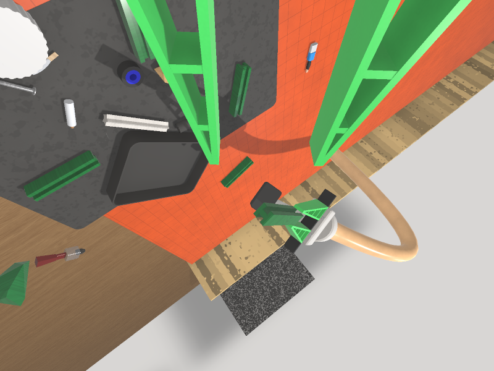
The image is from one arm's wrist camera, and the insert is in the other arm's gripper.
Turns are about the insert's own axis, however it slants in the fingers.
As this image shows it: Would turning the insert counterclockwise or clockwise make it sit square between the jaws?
Counterclockwise
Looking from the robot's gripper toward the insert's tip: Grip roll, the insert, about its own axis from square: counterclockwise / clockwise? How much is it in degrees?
Counterclockwise, 12°
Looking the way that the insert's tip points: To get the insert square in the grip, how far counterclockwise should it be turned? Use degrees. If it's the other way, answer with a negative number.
-12
